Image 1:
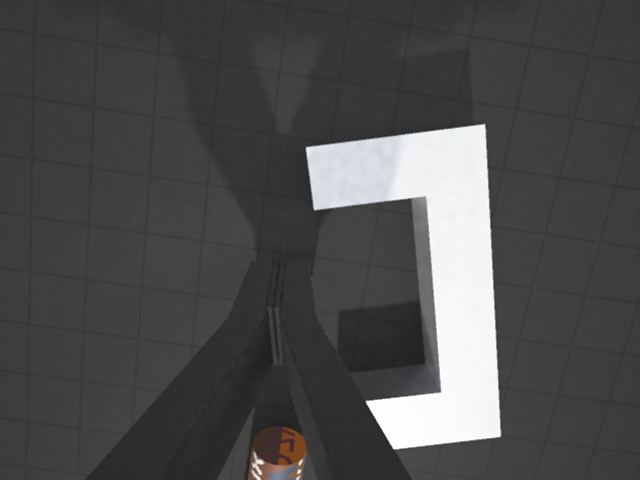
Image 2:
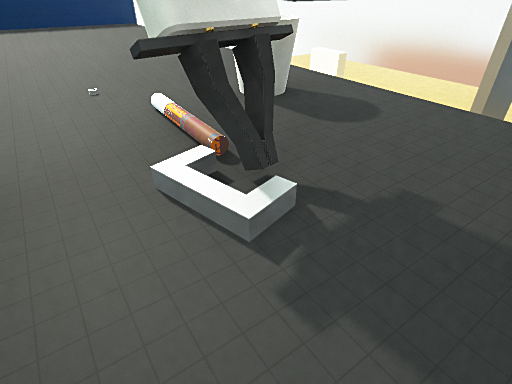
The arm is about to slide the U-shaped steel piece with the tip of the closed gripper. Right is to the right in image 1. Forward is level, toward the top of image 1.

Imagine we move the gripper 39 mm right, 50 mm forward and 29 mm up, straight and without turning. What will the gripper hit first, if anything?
Nothing
